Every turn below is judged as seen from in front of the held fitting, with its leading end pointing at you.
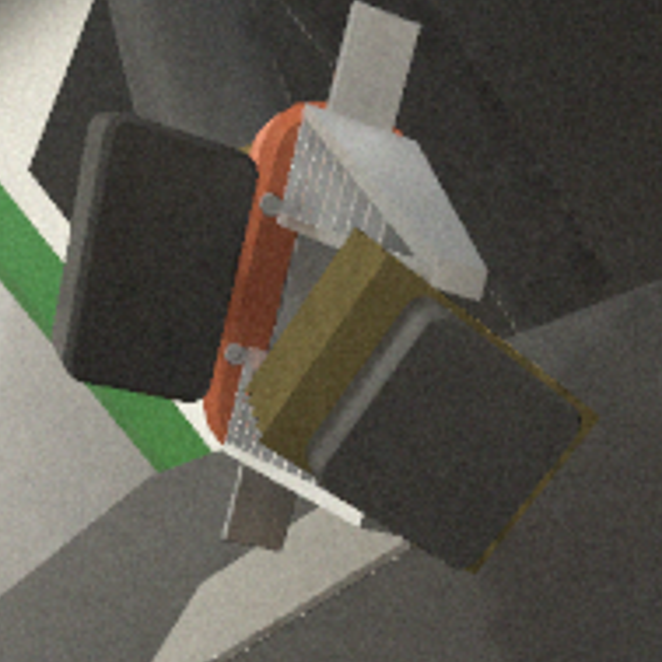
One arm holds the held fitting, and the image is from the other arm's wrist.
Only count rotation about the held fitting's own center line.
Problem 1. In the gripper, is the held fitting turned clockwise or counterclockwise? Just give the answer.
clockwise
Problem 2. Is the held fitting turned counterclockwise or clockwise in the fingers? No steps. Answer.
clockwise
